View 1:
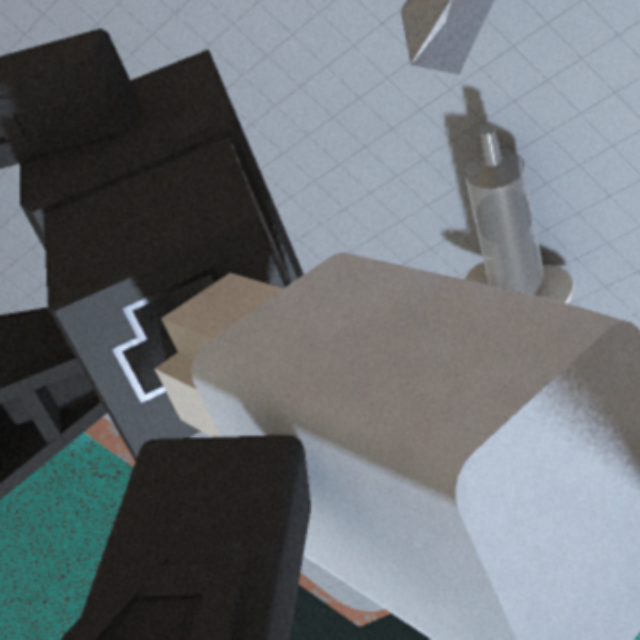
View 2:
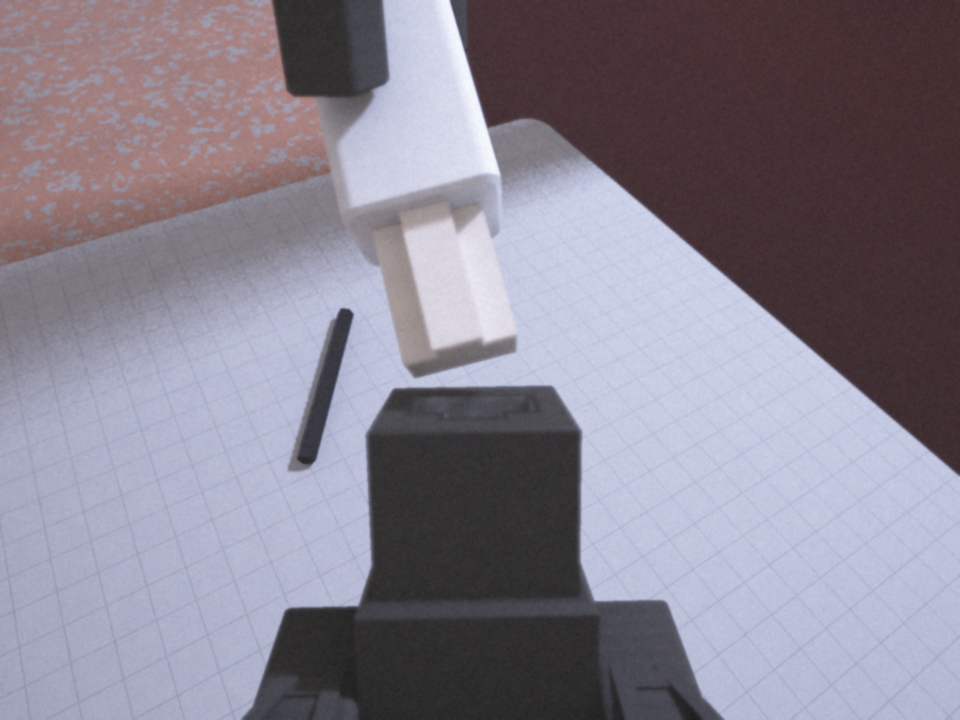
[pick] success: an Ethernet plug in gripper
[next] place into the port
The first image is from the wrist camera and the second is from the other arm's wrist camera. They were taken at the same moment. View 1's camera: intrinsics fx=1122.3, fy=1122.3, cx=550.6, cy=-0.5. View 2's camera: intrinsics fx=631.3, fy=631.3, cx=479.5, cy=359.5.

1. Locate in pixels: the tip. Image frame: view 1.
[223, 352]
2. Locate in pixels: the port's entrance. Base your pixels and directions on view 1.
[196, 343]
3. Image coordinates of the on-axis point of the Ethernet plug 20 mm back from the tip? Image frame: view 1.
[345, 404]
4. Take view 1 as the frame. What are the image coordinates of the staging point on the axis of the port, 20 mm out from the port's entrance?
[235, 504]
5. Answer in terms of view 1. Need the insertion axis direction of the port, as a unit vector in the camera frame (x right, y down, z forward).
[-0.41, -0.32, 0.85]
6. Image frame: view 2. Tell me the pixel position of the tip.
[463, 358]
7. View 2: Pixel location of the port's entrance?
[473, 403]
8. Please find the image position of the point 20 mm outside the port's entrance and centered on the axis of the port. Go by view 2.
[470, 199]
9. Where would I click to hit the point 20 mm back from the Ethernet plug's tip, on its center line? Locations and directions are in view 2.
[419, 187]
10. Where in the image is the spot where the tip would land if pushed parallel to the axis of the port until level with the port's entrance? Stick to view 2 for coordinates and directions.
[464, 399]
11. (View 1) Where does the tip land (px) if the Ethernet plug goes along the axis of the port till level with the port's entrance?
[216, 324]
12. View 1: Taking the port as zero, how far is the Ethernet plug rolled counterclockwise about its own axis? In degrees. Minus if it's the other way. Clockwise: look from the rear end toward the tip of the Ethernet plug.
-1
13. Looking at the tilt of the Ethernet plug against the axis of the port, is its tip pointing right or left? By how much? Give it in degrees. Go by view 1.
20° left
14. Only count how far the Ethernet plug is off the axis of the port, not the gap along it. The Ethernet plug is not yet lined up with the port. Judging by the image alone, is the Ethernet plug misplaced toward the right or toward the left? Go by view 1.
Toward the right
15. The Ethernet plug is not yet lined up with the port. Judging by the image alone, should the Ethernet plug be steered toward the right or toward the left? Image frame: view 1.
Toward the left
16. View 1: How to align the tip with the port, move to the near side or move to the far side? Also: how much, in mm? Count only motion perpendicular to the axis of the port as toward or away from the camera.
1.3 mm to the far side
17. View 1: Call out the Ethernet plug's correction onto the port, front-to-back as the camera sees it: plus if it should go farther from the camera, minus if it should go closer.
+1.3 mm
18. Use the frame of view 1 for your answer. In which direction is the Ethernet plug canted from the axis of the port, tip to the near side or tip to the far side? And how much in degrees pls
18° to the far side
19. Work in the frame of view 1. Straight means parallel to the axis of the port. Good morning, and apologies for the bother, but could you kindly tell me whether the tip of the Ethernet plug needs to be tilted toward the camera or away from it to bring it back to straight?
Toward
